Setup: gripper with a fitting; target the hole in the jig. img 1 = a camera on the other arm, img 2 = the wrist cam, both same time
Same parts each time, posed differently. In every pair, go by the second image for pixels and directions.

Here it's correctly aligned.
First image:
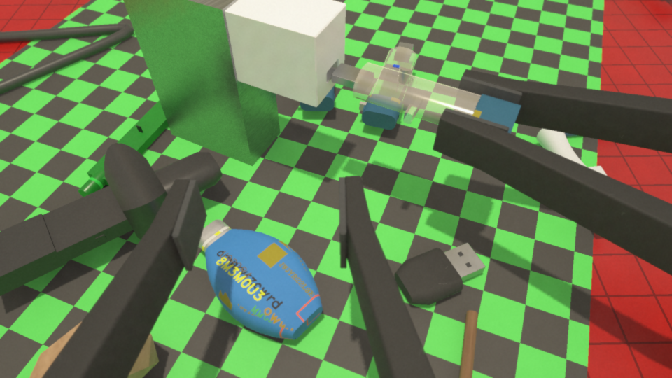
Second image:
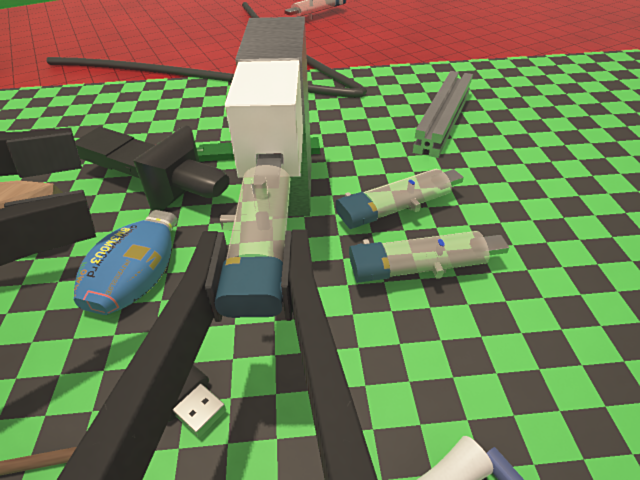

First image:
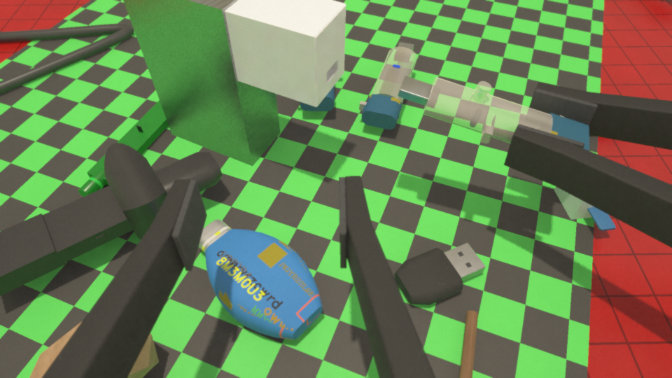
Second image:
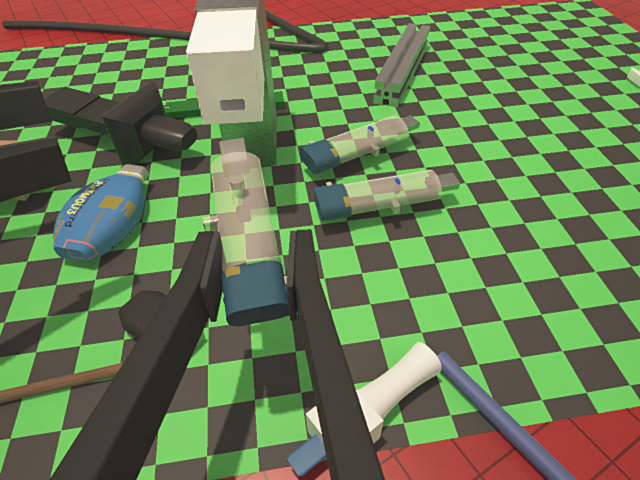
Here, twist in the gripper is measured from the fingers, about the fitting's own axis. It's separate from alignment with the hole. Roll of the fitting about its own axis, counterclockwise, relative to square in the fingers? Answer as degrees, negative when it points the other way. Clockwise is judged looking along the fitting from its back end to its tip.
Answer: -1
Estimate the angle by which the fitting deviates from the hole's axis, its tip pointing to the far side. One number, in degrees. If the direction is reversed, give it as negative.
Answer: -6
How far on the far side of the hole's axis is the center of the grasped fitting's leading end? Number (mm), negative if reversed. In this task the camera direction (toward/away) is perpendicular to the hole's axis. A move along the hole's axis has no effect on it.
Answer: -1.7
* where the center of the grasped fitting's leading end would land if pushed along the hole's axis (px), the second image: (236, 102)
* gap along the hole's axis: 26.2 mm

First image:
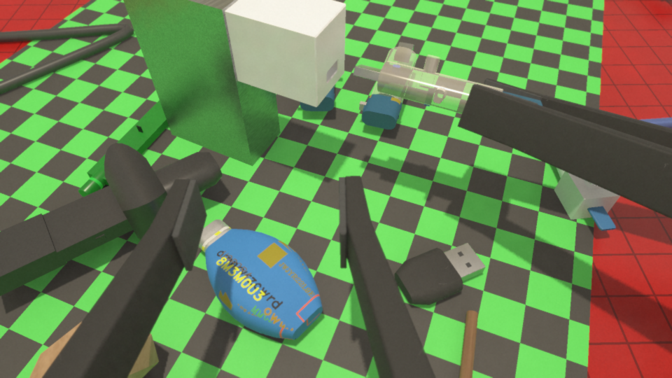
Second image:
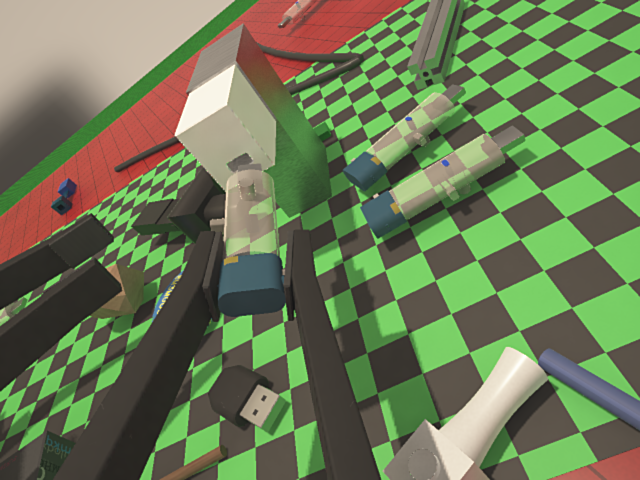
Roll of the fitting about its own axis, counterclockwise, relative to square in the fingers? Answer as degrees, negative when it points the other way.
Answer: 0
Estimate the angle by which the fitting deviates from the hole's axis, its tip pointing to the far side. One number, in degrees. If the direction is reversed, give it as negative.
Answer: 2
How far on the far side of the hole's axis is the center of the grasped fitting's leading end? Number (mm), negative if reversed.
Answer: -3.3
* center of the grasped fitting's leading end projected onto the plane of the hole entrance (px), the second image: (251, 157)
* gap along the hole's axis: 7.5 mm

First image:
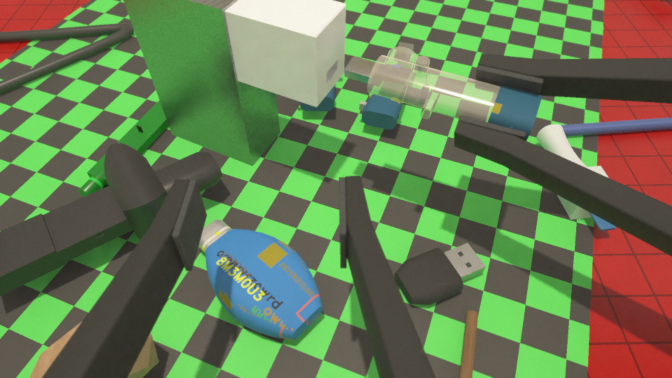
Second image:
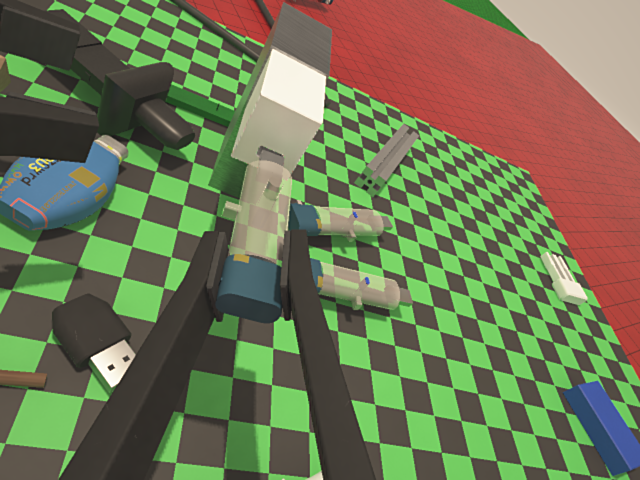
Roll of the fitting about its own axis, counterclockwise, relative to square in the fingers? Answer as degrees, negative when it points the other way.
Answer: -25
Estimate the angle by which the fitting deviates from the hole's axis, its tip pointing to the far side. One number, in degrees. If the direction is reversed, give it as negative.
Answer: 0
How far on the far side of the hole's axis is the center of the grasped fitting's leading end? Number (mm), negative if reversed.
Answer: -4.5
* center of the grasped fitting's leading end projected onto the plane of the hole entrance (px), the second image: (274, 146)
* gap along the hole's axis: 6.6 mm
